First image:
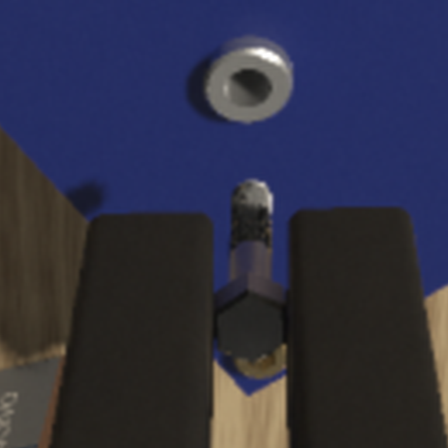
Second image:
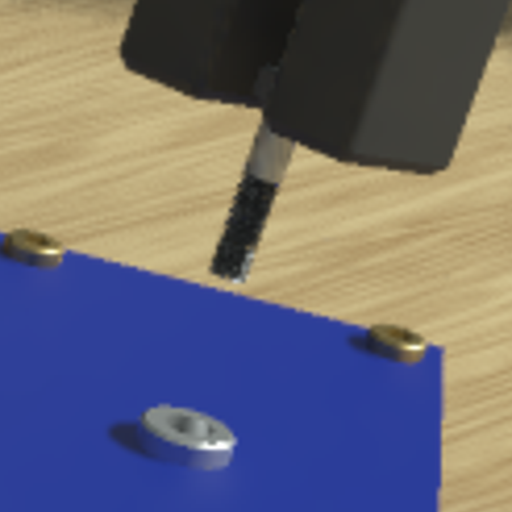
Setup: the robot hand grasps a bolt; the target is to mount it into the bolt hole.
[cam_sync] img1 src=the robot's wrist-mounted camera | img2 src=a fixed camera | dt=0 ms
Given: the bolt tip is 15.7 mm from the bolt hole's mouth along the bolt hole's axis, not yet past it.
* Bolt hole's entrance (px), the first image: (248, 88)
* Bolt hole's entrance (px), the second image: (188, 425)
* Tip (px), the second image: (226, 276)
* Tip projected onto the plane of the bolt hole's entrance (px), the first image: (248, 93)

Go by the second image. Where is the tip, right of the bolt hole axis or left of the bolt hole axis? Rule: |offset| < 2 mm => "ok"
ok
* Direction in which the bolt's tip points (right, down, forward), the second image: [-0.32, 0.92, 0.22]

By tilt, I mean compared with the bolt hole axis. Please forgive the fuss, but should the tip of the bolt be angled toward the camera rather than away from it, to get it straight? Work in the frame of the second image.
No

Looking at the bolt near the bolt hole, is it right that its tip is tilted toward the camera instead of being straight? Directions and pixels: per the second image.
Yes

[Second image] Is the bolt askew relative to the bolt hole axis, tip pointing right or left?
Left
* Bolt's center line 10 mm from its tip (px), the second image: (261, 177)
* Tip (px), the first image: (251, 197)
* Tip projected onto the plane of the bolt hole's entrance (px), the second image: (185, 426)
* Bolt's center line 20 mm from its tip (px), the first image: (250, 328)
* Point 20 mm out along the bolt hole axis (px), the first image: (251, 225)
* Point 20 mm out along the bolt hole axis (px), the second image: (241, 233)
